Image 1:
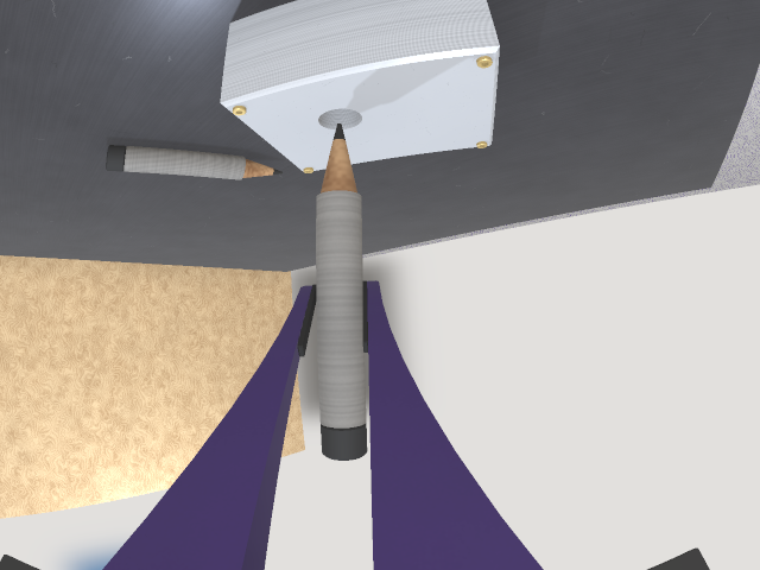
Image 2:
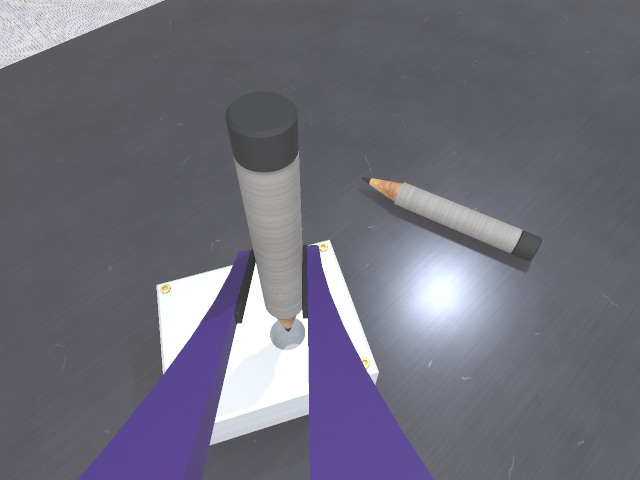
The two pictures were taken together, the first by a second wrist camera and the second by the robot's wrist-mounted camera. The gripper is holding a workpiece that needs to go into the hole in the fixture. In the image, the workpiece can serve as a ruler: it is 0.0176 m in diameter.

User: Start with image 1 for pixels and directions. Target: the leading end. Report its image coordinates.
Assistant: (339, 124)
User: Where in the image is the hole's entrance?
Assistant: (340, 119)
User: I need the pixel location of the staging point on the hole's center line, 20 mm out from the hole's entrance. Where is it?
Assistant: (342, 163)
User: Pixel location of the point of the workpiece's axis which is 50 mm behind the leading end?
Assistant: (339, 243)
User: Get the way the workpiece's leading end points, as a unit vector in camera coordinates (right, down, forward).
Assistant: [-0.02, -1.00, 0.08]
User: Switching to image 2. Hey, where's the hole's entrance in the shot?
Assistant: (287, 333)
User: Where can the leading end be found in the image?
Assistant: (288, 330)
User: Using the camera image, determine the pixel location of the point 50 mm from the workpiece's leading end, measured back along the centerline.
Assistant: (282, 280)
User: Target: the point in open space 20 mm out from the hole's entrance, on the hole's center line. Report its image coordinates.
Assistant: (283, 317)
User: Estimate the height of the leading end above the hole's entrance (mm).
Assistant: 1.6 mm
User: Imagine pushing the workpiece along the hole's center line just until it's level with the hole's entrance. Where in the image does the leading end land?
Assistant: (288, 331)
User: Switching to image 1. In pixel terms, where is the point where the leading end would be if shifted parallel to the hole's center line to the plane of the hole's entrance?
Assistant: (339, 120)
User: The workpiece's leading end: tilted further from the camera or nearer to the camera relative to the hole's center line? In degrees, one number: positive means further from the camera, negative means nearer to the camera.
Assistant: -1
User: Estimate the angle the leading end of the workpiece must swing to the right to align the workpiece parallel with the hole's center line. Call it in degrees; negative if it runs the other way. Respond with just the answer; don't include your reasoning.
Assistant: -3
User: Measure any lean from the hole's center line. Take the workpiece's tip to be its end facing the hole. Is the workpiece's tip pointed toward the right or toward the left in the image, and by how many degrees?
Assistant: Toward the right, 3°
